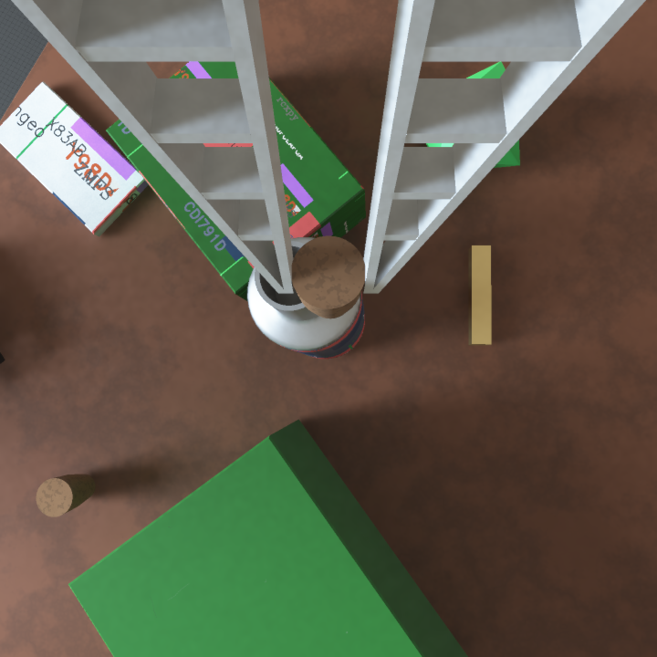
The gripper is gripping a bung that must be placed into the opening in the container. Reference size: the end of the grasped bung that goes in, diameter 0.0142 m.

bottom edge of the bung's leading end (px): (330, 318)
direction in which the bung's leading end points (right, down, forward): [0.02, 0.16, 0.99]
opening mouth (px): (289, 275)
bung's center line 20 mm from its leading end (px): (328, 274)
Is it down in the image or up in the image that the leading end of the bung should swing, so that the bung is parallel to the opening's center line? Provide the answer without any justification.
up
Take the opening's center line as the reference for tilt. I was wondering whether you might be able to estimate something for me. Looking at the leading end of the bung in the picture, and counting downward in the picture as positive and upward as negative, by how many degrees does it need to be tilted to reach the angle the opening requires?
-4°
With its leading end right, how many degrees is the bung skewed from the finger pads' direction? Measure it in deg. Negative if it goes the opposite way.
1
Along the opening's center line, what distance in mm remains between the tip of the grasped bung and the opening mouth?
Unclear from nearly end-on: roughly 0 to 12 mm. A look from the side would help.
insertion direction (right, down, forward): [0.08, 0.09, 0.99]
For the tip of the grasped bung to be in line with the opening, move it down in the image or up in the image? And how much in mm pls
up, 5 mm
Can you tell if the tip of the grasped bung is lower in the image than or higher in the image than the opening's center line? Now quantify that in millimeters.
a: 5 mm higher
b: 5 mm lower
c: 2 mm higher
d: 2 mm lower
b
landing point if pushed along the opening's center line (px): (330, 296)
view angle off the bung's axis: 12°
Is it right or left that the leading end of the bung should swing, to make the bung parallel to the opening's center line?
right
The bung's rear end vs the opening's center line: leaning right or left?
right
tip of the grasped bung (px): (330, 296)
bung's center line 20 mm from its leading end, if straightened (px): (322, 281)
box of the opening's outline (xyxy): [259, 246, 319, 305]
